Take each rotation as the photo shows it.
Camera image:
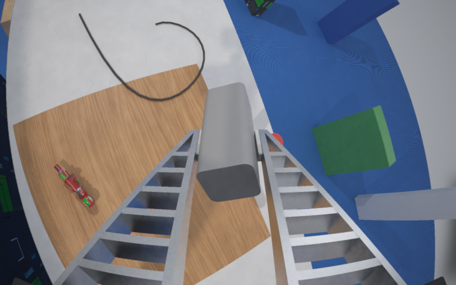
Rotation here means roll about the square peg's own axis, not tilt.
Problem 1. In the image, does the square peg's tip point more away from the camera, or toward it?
away
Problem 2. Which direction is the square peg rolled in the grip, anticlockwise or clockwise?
anticlockwise
